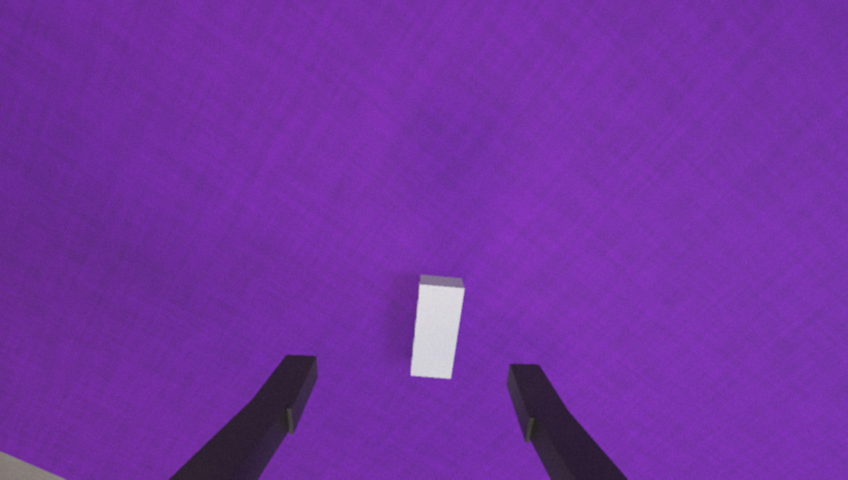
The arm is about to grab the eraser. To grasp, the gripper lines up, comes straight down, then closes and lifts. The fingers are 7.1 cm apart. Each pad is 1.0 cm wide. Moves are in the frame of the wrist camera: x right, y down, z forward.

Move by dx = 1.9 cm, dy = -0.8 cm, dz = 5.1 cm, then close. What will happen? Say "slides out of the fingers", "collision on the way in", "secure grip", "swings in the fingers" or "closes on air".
secure grip
